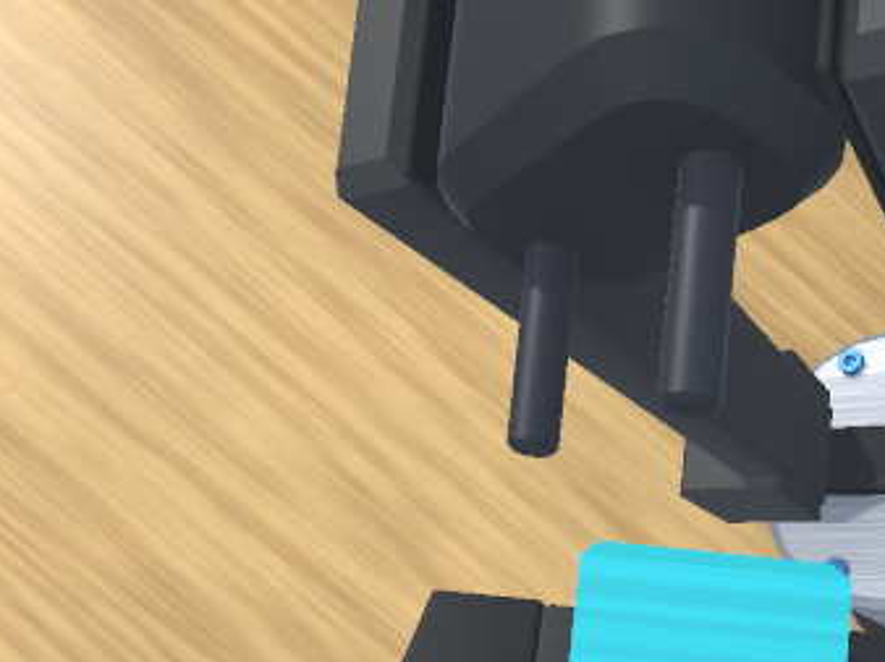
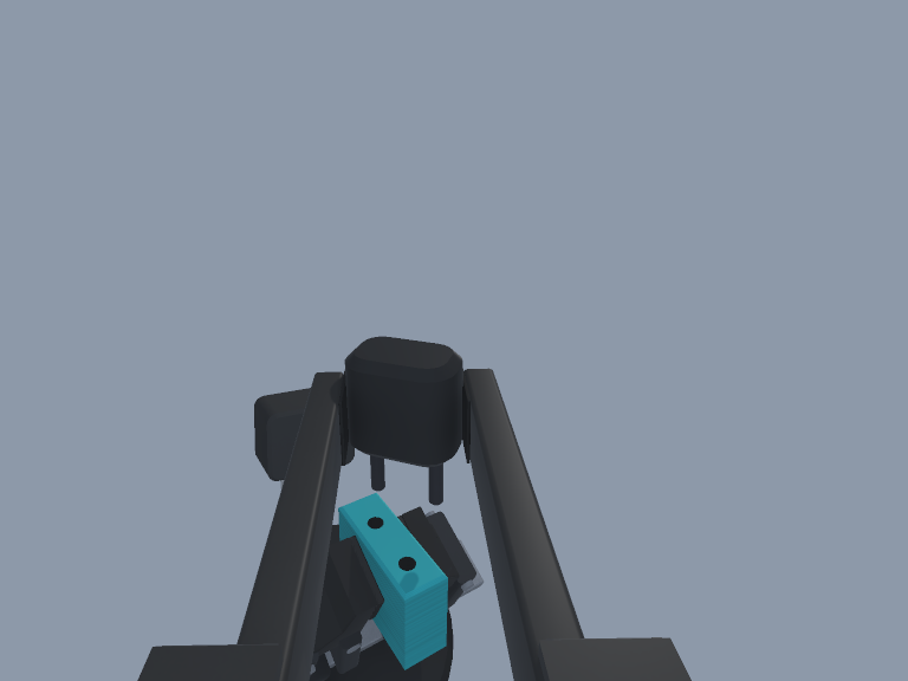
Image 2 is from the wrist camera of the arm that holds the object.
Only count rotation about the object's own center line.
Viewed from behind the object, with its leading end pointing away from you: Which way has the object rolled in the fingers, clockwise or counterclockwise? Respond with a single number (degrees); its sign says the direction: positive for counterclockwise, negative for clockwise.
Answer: -21.7

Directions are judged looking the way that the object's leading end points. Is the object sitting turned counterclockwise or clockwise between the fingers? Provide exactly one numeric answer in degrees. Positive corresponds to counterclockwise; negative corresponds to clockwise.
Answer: -21.7
